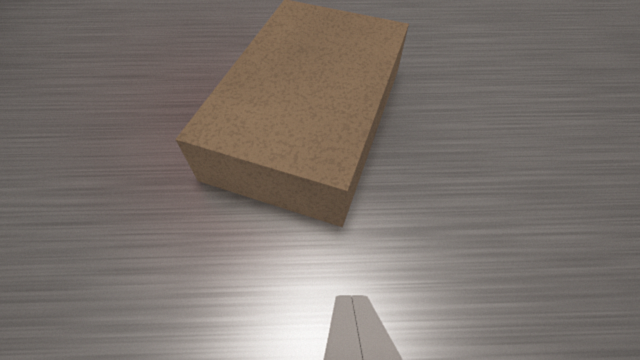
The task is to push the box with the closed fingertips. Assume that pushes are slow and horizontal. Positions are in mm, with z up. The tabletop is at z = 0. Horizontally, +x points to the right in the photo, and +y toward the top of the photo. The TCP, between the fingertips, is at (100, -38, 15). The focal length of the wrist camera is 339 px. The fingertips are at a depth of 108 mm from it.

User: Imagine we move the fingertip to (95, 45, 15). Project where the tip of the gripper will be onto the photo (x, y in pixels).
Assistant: (330, 113)

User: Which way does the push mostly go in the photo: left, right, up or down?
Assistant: up

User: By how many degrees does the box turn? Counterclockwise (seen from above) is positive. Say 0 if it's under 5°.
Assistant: 9

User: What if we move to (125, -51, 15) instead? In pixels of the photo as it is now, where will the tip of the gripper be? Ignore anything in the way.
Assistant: (436, 344)
